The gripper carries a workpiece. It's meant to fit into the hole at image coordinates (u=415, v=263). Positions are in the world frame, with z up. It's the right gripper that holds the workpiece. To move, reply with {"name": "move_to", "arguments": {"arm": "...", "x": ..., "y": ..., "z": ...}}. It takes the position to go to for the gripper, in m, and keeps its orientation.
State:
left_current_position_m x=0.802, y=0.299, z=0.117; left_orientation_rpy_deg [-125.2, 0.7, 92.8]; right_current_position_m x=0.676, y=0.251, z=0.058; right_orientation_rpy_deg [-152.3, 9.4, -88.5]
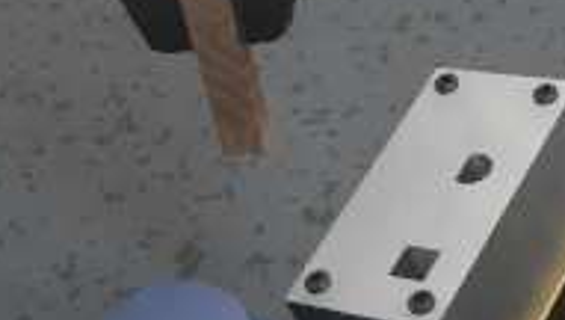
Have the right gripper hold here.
{"name": "move_to", "arguments": {"arm": "right", "x": 0.676, "y": 0.251, "z": 0.058}}
